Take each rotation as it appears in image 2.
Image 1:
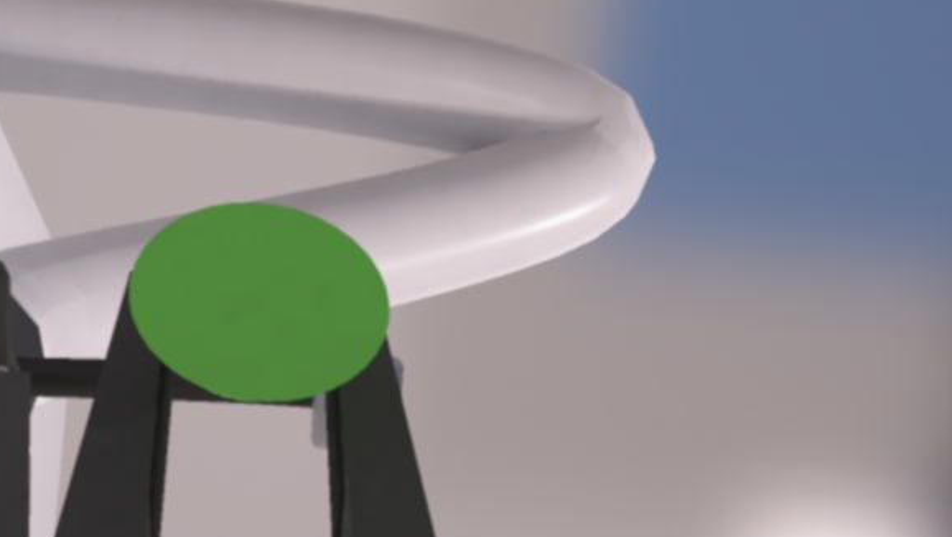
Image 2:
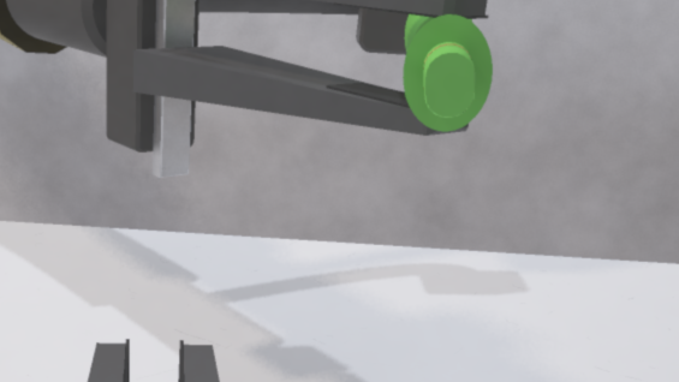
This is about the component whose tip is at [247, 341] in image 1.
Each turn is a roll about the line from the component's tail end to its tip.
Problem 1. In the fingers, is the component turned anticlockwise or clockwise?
anticlockwise

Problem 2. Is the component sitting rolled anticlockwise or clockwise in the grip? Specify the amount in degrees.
8° anticlockwise
